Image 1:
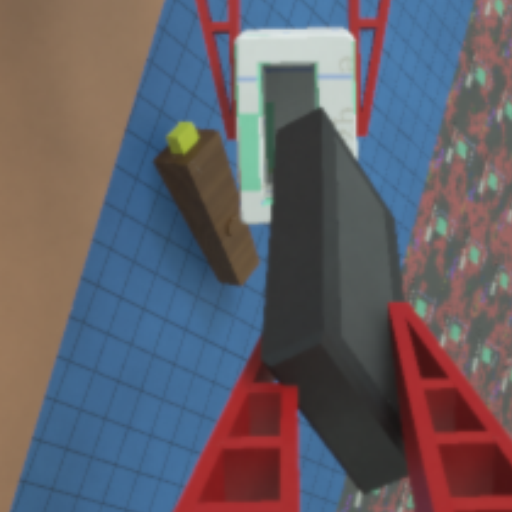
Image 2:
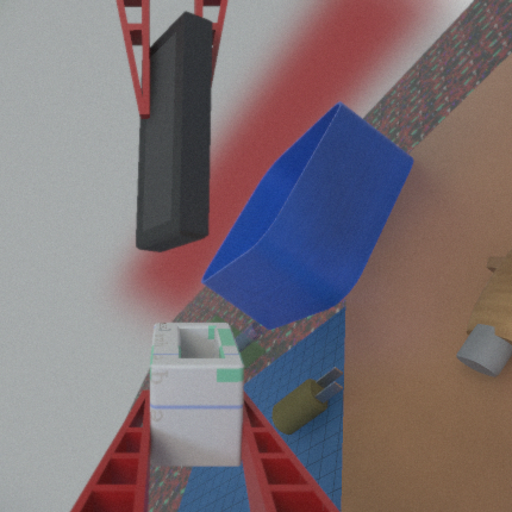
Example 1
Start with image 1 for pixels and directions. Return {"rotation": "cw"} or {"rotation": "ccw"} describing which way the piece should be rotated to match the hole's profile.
{"rotation": "cw"}
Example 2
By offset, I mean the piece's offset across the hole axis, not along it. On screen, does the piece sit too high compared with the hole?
No
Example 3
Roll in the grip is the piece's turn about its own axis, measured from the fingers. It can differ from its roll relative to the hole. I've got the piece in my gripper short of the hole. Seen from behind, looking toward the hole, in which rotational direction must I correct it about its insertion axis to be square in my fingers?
Clockwise
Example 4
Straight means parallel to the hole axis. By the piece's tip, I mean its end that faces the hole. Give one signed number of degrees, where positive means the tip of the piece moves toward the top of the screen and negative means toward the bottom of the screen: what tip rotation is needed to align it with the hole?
-20
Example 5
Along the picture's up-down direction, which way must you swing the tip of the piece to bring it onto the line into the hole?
Downward
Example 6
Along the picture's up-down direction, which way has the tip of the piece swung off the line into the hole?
Upward
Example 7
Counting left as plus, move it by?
9.1 mm
